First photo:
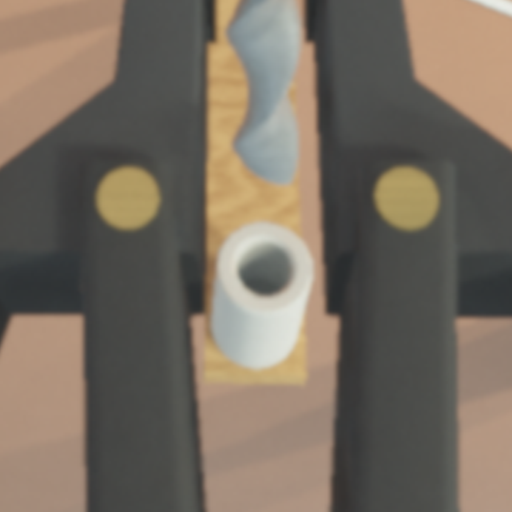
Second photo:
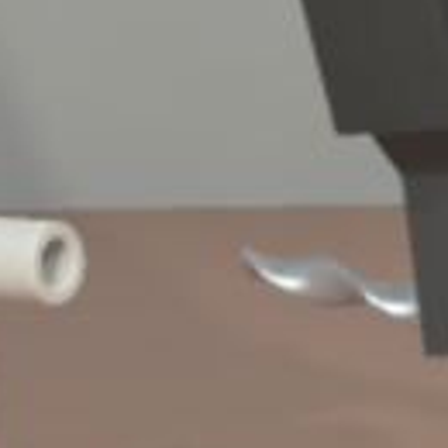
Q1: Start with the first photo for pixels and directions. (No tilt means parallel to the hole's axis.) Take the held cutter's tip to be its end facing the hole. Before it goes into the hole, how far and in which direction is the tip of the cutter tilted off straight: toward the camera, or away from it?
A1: 7° toward the camera

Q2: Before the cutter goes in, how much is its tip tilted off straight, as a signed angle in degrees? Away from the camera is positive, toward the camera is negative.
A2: -7°

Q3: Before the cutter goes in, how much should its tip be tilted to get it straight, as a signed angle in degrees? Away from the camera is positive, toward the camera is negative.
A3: +7°

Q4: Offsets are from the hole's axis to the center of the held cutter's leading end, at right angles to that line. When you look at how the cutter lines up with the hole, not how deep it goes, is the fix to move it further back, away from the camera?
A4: Yes

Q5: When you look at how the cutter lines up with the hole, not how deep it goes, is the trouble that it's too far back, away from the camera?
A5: No

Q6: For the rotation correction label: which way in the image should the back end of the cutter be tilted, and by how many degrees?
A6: Right, 5°

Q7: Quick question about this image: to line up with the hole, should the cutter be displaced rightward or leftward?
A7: It should be displaced rightward.

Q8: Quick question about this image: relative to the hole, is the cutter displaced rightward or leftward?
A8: It's displaced leftward.

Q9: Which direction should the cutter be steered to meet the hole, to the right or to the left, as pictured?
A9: It should be steered to the right.
